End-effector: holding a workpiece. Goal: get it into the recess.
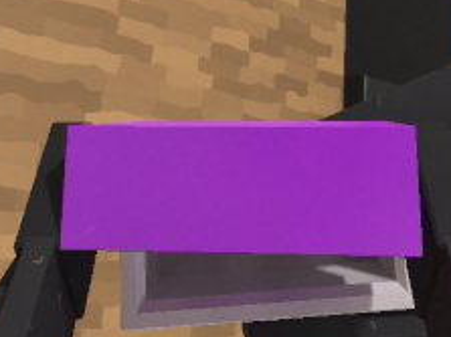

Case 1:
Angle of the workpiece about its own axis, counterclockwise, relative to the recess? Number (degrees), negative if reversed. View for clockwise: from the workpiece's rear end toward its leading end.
-4
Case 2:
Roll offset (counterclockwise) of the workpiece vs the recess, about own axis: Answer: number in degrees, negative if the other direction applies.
-4
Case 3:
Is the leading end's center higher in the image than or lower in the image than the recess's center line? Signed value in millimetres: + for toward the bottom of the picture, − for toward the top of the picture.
-18.3
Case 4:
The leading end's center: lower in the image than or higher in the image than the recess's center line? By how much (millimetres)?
Higher, 18.3 mm
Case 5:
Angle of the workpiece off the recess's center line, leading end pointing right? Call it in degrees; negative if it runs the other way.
6
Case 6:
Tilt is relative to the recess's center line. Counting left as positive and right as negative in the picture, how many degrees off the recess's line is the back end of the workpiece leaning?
6°
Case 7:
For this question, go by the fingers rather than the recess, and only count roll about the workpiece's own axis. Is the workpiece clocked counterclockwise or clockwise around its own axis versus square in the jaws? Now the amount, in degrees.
0°
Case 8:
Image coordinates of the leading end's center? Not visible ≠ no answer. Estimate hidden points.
[263, 163]
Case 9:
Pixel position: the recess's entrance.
[268, 245]
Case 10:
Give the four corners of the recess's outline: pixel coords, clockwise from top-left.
[142, 208], [387, 190], [398, 283], [144, 303]
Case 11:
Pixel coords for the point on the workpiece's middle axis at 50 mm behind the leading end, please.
[237, 187]
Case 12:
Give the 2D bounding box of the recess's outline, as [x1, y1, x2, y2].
[142, 190, 398, 303]
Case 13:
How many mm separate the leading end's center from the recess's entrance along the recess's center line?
Hard to tell from nearly end-on: probably 0 to 10 mm. A look from the side would settle it.
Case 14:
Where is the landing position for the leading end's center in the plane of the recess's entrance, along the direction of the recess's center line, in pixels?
[263, 162]
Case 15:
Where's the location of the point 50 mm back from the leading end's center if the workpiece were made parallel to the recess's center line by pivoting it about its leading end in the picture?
[269, 187]
